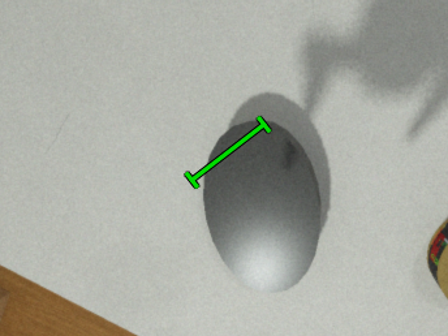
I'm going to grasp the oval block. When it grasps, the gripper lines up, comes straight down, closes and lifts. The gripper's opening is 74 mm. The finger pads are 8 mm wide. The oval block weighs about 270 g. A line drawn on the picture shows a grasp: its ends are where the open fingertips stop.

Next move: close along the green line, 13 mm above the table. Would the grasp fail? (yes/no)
yes
